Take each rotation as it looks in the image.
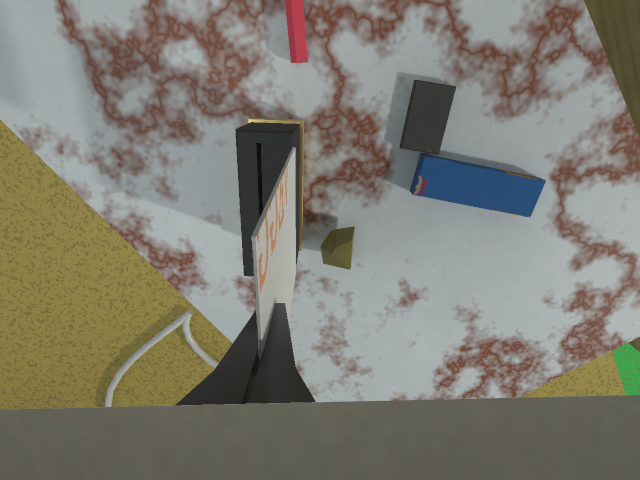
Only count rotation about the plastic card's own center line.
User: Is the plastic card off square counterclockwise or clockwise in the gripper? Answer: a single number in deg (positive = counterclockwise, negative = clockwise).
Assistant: -3
